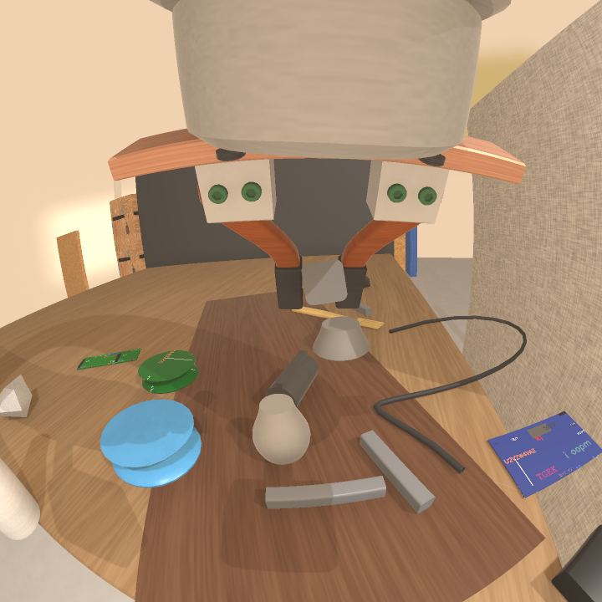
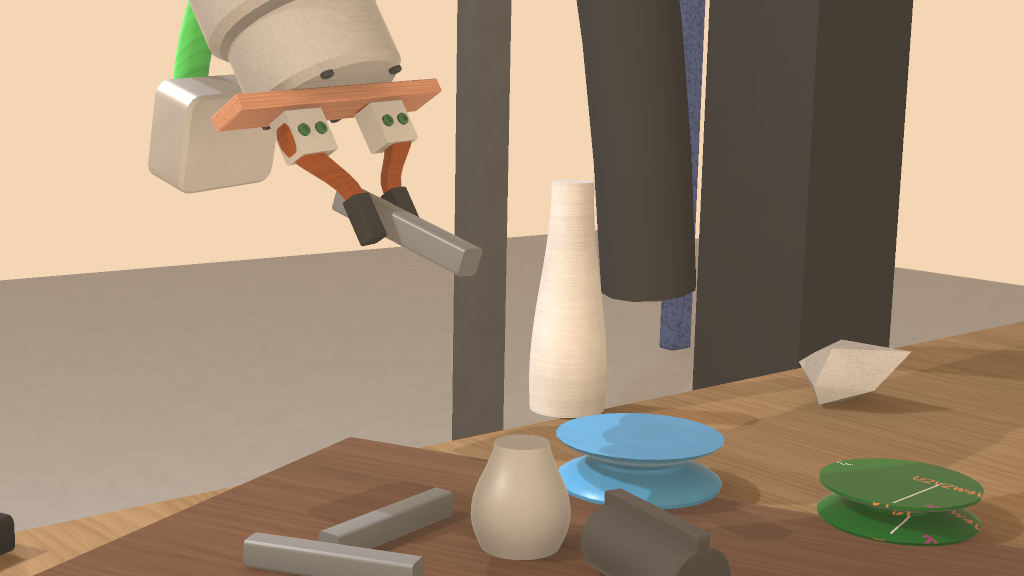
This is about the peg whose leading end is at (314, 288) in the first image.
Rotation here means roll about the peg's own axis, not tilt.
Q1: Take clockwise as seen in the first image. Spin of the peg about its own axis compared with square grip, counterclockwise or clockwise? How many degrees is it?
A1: counterclockwise, 8.2°

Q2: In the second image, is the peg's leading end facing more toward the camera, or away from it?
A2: toward

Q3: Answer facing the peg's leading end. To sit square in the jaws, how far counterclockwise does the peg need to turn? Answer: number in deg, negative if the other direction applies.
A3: 8.2
